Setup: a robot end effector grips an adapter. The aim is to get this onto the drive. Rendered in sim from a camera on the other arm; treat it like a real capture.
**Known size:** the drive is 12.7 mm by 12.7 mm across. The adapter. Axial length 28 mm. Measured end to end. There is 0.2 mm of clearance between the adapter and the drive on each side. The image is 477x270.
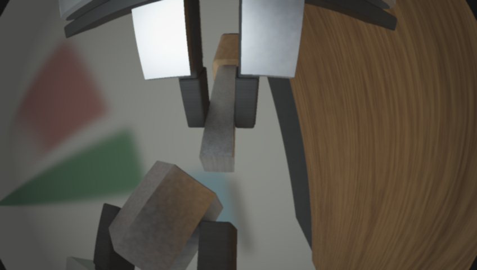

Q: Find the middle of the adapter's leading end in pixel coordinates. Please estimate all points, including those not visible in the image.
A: (190, 184)
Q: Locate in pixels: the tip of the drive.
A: (217, 165)
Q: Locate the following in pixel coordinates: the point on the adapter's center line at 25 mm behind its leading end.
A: (148, 247)
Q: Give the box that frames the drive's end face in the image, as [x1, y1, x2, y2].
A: [198, 156, 234, 172]
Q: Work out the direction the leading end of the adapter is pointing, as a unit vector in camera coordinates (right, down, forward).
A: [0.46, -0.71, 0.54]
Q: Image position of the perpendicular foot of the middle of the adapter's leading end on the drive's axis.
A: (215, 193)
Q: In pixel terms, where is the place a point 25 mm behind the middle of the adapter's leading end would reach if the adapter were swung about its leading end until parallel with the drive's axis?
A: (181, 262)
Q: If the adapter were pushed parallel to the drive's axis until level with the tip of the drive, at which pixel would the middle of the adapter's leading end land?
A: (195, 154)
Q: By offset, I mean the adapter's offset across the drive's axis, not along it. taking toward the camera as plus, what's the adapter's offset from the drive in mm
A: +5.5 mm
